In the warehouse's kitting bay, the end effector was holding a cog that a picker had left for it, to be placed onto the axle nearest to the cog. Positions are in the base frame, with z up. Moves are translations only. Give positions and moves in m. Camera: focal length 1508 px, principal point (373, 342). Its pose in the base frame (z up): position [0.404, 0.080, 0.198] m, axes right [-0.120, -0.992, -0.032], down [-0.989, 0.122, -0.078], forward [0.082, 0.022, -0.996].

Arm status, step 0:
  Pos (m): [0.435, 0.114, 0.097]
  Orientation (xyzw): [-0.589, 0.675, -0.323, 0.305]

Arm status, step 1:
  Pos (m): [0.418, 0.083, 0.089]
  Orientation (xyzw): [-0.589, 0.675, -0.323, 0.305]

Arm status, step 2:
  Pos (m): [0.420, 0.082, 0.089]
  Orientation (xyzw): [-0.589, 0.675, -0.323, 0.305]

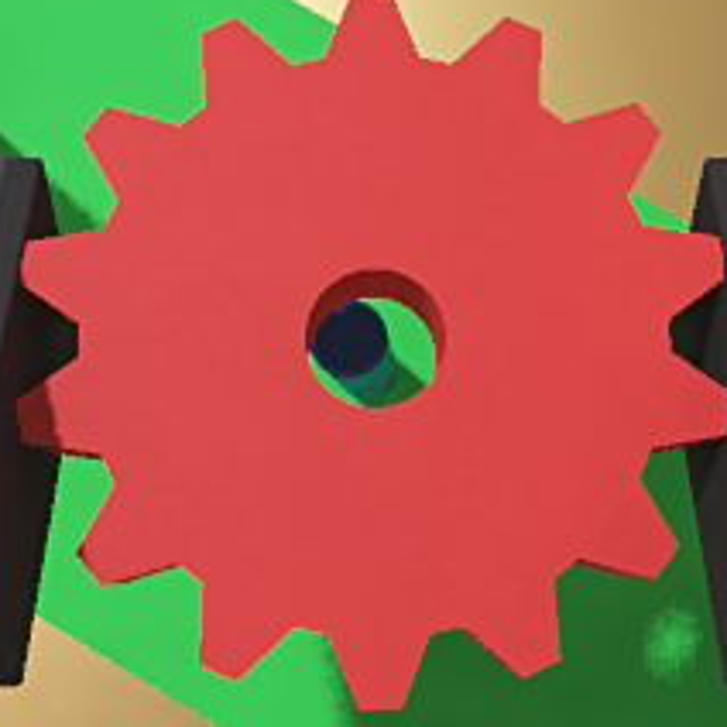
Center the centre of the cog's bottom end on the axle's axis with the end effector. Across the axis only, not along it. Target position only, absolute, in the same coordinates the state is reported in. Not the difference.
[0.424, 0.084, 0.089]
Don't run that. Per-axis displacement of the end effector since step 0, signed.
[-0.015, -0.032, -0.008]
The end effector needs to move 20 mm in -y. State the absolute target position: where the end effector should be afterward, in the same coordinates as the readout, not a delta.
[0.420, 0.062, 0.089]
